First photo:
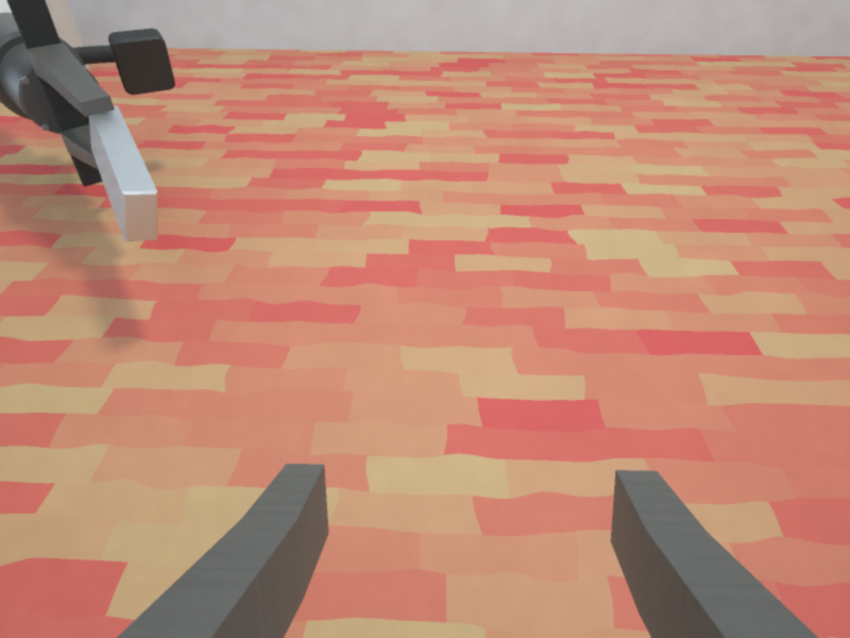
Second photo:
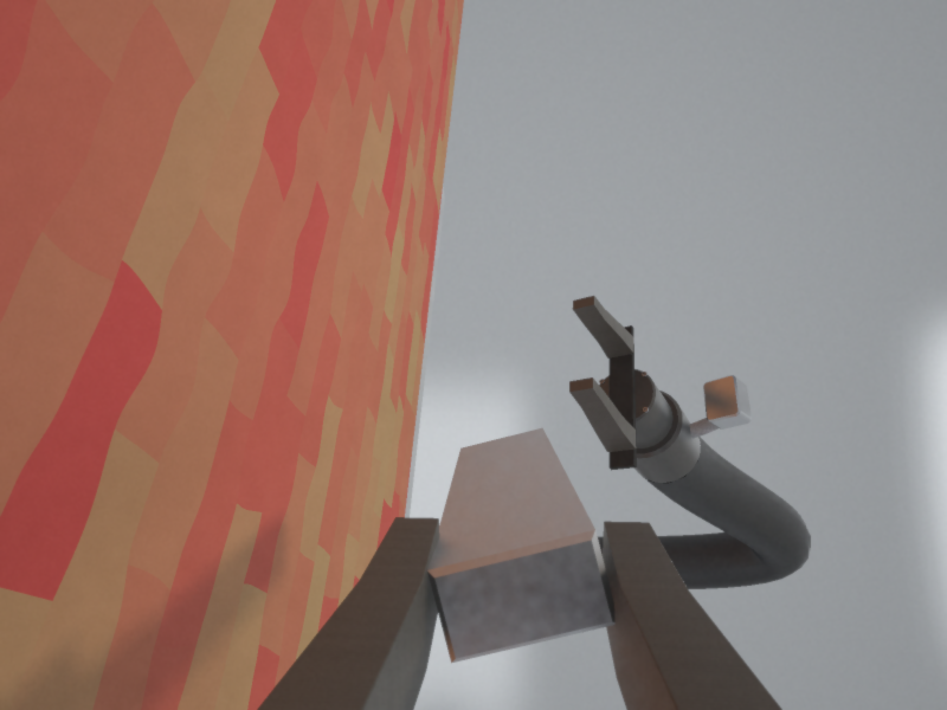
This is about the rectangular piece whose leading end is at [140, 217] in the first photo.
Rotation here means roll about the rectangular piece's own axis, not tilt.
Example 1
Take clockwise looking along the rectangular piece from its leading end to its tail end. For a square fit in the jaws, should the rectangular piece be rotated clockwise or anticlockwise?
anticlockwise

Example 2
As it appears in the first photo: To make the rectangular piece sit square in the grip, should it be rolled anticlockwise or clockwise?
anticlockwise

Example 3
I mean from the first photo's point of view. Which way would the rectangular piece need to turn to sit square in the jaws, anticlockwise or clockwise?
anticlockwise
